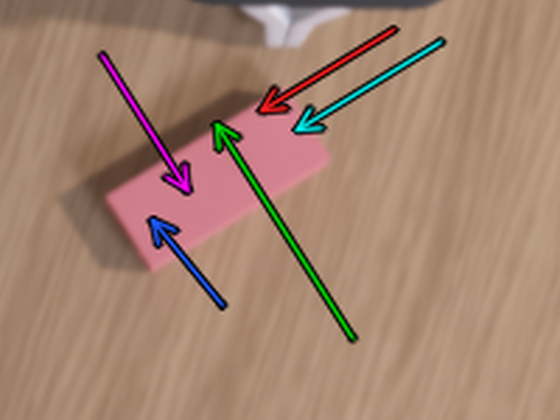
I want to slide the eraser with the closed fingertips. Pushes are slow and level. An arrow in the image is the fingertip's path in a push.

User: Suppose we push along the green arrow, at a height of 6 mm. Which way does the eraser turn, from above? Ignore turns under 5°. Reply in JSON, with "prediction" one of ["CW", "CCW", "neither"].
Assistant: {"prediction": "CCW"}
